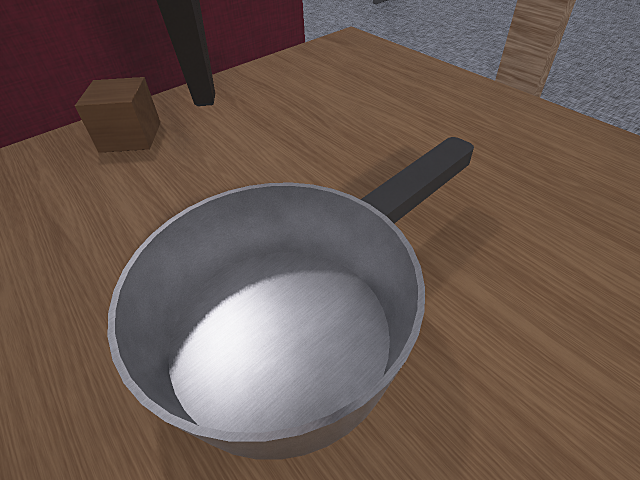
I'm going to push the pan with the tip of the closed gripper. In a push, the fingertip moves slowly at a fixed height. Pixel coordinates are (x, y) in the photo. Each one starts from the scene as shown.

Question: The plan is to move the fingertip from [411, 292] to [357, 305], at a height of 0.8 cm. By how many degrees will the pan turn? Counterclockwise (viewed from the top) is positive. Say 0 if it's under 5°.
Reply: 0

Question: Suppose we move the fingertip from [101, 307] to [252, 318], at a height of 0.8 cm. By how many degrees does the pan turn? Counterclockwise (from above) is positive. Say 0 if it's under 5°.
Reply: 0

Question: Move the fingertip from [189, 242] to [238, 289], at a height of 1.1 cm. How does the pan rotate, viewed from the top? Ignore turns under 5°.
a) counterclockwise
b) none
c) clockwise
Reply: b
